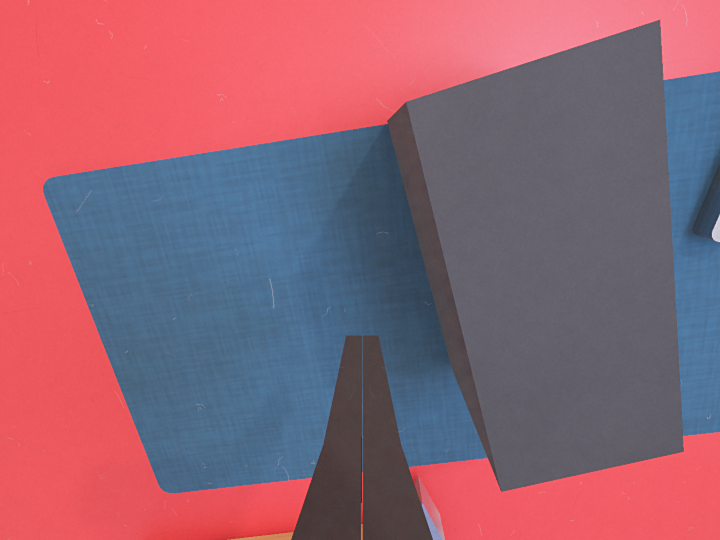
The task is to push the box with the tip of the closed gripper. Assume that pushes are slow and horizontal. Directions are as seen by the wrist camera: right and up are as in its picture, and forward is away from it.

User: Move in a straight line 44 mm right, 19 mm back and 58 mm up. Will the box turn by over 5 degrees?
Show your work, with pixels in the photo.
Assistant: The push goes from (362, 347) to (508, 168).
In the photo, it goes mostly up.
The center of mass is at (514, 262). Projected to the push's height, it's at (558, 296).
The push's line passes left of the center of mass.
Pushing up, left of the center of mass, turns it clockwise.
Answer: Yes

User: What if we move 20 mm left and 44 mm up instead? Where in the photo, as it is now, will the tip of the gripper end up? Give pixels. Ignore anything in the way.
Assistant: (306, 221)
